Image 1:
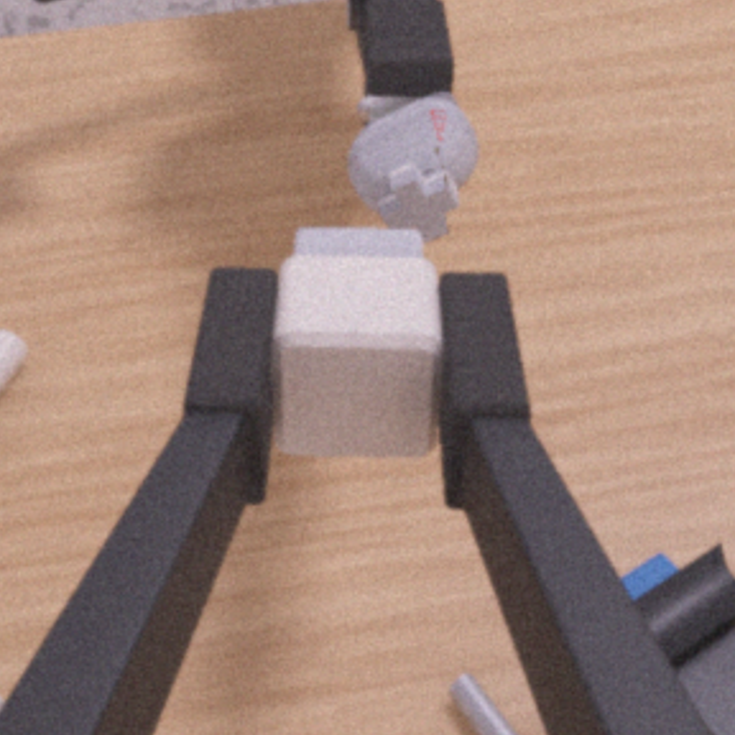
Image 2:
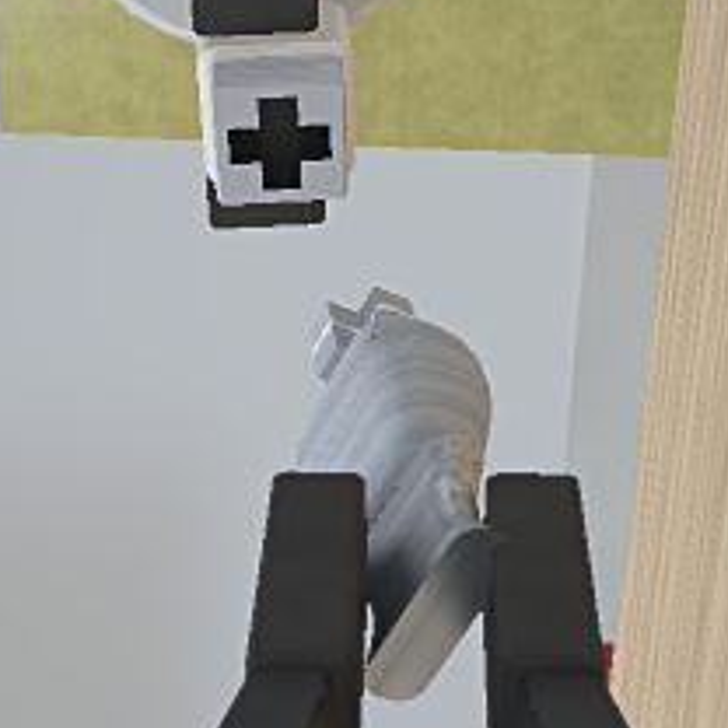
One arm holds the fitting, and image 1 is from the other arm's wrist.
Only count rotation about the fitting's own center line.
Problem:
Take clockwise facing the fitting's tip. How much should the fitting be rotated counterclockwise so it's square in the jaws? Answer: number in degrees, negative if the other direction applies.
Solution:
-28.9
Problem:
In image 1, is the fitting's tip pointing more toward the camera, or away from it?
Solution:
Toward
